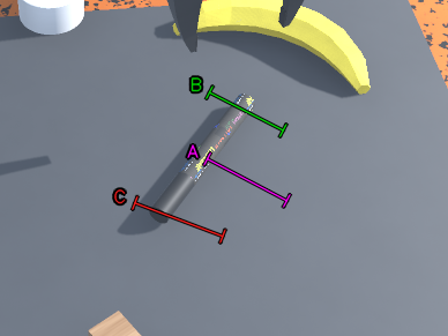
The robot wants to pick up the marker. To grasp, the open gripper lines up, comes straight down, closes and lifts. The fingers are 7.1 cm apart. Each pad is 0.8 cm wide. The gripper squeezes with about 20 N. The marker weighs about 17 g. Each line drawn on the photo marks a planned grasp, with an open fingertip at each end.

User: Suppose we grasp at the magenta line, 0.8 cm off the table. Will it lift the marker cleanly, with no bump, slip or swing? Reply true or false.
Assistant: false
